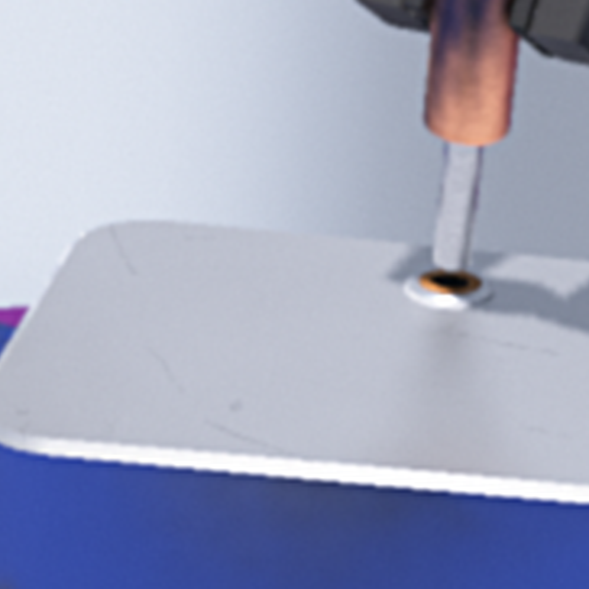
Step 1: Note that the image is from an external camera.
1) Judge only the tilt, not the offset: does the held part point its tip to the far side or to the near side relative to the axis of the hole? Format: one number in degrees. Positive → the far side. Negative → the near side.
11

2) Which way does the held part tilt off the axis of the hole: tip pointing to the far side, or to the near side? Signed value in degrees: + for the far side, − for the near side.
11

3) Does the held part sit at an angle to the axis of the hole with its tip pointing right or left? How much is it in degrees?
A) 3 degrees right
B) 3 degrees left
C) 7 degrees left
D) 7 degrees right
B

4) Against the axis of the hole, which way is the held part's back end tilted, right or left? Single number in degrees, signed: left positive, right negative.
-3

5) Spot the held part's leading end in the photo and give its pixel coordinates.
[451, 264]

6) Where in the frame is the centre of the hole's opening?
[450, 282]

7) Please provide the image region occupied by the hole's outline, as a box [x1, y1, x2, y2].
[430, 274, 469, 289]

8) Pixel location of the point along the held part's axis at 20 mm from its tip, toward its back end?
[468, 105]

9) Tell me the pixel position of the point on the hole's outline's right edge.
[469, 283]

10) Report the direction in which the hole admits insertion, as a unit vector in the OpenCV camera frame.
[-0.13, 0.89, 0.45]

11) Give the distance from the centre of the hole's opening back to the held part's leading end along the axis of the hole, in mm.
2.1

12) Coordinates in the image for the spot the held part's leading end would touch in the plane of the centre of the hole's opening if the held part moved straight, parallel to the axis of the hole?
[450, 282]

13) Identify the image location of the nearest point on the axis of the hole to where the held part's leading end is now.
[451, 264]

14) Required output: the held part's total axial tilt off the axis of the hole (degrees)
11

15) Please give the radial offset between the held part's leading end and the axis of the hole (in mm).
0.1
